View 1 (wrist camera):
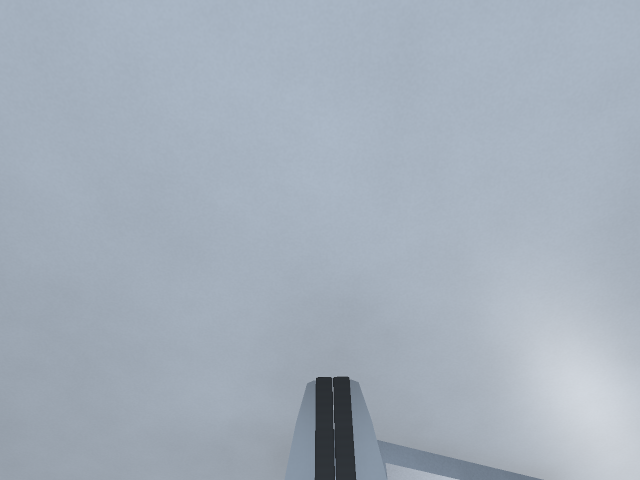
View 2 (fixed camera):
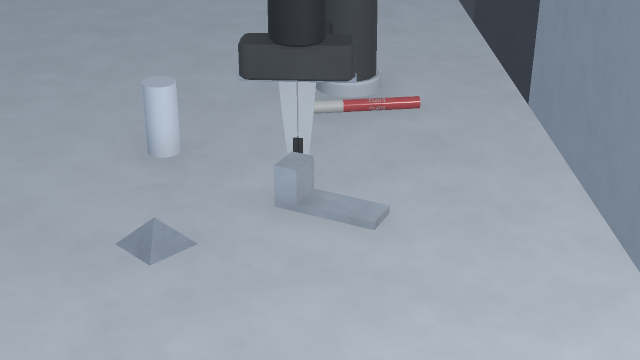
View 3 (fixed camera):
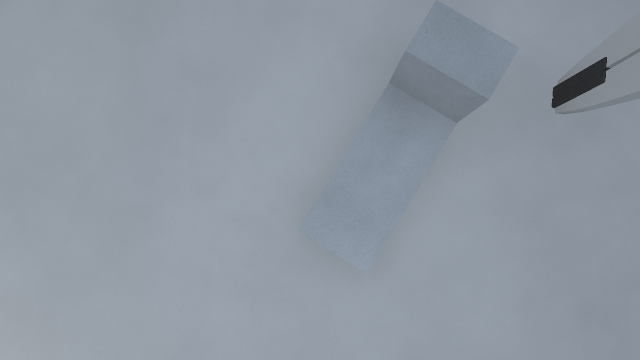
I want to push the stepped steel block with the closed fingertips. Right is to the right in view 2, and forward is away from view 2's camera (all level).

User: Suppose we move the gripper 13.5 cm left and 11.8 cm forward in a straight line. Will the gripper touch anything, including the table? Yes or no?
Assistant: No
